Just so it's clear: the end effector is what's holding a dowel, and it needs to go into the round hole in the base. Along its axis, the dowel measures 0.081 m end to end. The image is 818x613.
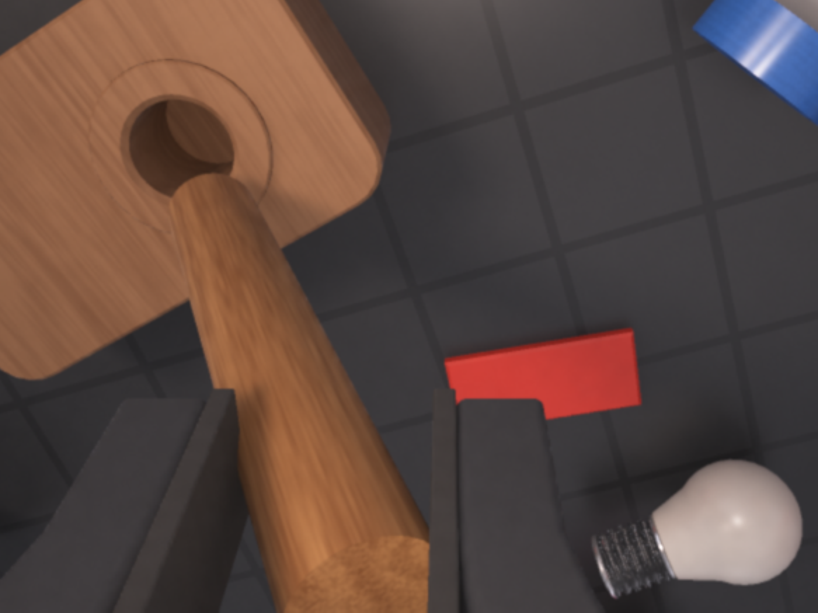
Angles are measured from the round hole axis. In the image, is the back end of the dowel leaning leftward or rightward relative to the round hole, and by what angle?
Rightward, 22°
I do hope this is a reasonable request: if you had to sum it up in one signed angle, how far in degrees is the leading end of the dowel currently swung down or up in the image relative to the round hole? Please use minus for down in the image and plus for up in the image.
+2°
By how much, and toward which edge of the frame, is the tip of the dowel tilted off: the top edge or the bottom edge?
2° toward the top edge
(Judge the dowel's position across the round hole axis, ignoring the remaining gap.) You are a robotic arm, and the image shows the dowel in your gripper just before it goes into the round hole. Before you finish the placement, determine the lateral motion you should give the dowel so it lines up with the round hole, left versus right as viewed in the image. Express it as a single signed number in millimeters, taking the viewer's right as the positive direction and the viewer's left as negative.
-5 mm
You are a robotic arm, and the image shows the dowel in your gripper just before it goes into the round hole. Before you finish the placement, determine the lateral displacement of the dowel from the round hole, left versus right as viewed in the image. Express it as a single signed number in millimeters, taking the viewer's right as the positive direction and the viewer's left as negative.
+5 mm
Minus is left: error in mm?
5 mm
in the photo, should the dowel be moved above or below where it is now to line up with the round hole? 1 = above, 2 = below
1
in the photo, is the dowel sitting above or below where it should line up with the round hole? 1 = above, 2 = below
2
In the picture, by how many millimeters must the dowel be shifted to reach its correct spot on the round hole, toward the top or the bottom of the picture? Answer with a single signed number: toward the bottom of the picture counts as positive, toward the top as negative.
-9 mm
